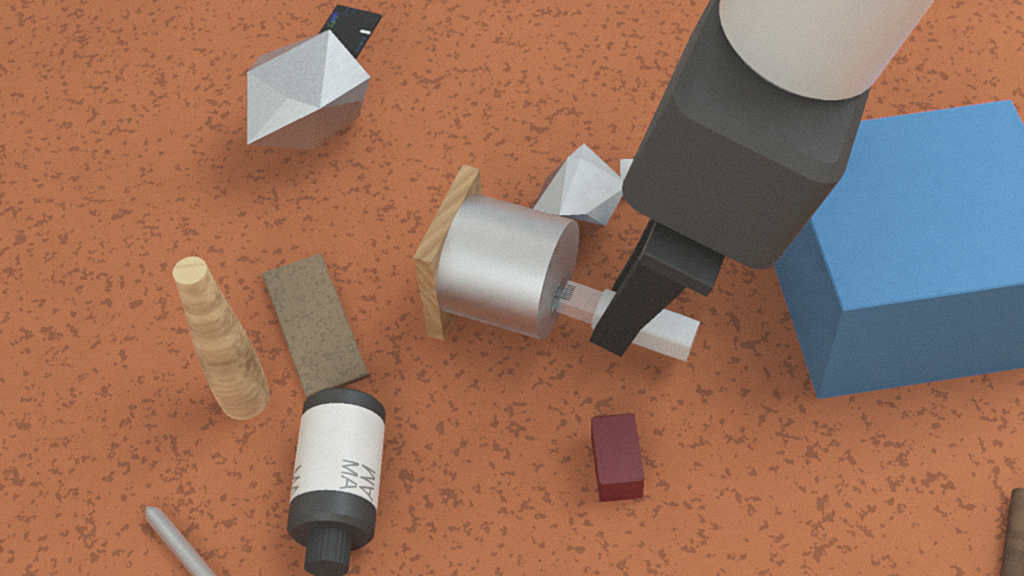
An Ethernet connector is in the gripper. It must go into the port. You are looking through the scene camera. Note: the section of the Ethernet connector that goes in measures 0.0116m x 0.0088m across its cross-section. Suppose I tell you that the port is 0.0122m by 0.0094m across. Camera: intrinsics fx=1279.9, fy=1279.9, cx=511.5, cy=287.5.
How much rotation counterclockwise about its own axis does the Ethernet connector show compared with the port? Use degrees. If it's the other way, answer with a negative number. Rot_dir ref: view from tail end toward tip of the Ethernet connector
-5
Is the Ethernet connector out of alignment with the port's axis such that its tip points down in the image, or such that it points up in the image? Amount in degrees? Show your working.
Tip at (562, 295)
50 mm back along its center line: (684, 338)
If it were straight, that would be at (685, 331)
The difference has a component of 7.6 px down in the image
At about 2.62 px/mm, that's 7.6 / 2.62 = 2.9 mm
Its tail end leans asin(2.9 / 50) = 3° that way, so its tip points up in the image
So: Up, 3°
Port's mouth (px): (557, 296)
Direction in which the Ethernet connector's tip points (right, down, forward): [-0.93, -0.33, 0.19]
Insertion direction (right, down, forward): [-0.93, -0.27, 0.25]
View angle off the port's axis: 78°
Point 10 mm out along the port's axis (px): (581, 303)
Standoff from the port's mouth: 1.7 mm
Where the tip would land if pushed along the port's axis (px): (557, 294)
